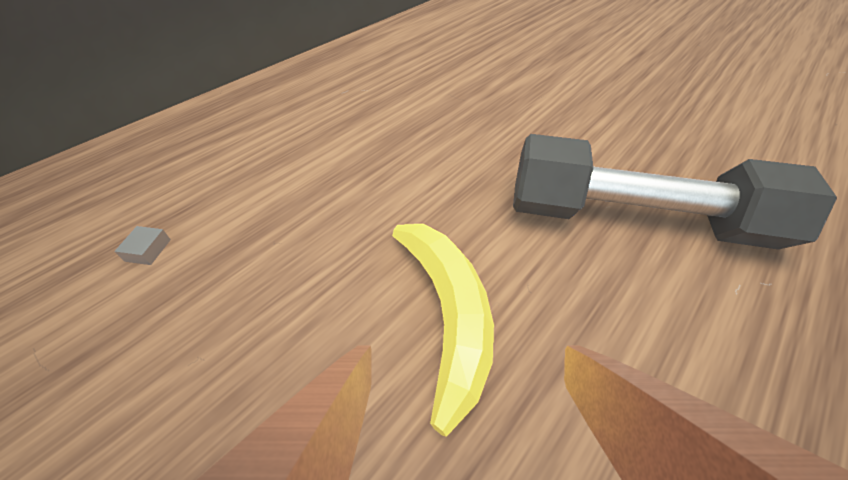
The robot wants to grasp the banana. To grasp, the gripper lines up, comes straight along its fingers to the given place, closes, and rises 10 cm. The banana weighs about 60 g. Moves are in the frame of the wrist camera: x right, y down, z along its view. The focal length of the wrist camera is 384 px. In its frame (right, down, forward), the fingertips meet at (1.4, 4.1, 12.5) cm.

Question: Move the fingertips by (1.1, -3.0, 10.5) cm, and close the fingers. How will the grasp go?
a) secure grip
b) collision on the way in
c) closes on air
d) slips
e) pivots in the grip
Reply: c

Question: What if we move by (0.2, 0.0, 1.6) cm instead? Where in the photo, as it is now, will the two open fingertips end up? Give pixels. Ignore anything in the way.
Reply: (383, 350) and (554, 350)
